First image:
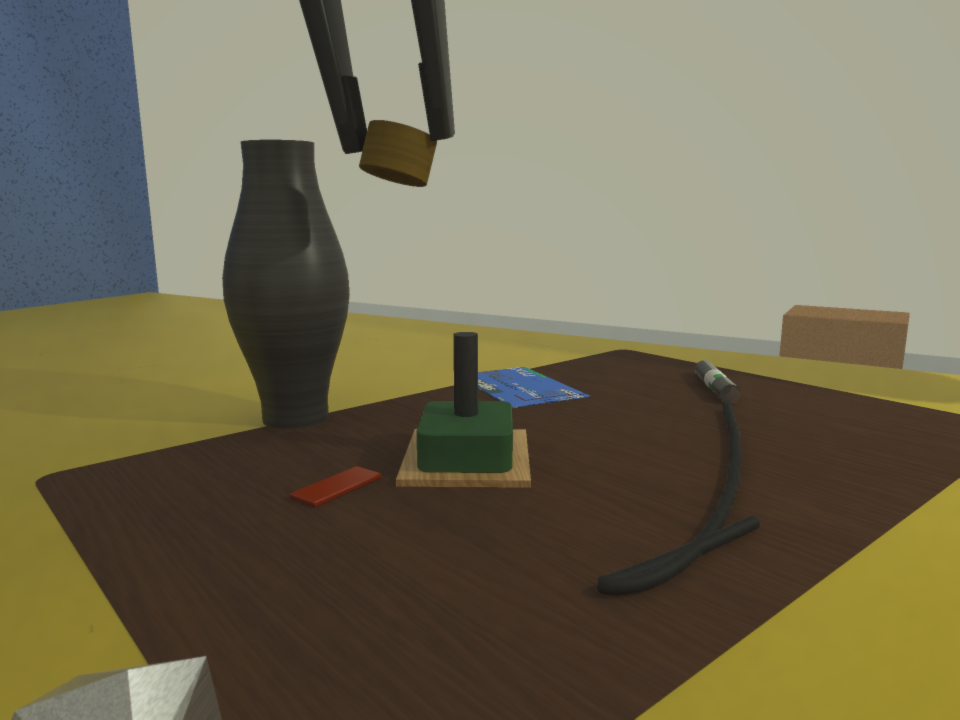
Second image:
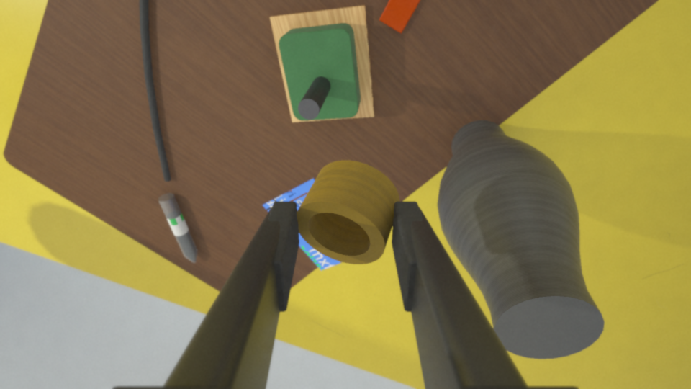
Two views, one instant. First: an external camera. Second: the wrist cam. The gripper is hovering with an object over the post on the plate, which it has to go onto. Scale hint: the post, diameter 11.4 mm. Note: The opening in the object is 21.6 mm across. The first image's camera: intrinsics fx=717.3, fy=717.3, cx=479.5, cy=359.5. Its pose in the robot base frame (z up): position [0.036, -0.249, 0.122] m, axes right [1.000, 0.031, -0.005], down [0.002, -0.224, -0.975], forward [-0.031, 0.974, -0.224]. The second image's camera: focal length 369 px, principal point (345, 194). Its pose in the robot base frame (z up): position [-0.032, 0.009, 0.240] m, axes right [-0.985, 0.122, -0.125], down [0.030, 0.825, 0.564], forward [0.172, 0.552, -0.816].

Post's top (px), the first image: (465, 334)
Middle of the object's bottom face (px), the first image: (392, 176)
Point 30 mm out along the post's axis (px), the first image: (464, 268)
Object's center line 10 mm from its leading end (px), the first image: (398, 154)
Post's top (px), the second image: (308, 109)
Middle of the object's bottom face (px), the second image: (357, 193)
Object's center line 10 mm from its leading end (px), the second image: (348, 213)
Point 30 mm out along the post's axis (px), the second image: (295, 134)
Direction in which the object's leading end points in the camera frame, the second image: [0.33, -0.70, 0.64]
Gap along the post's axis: 0.071 m
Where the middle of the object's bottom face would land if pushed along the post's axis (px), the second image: (370, 116)
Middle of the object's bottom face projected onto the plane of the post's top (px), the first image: (397, 331)
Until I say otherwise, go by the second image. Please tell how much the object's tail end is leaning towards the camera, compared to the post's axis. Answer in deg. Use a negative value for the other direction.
-16
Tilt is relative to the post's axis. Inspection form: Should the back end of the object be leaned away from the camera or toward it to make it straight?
The back end should be leaned 16° toward the camera.
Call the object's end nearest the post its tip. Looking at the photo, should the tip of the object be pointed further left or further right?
It should be pointed further left.
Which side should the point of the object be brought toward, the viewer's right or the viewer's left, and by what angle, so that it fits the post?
The viewer's left, 8°
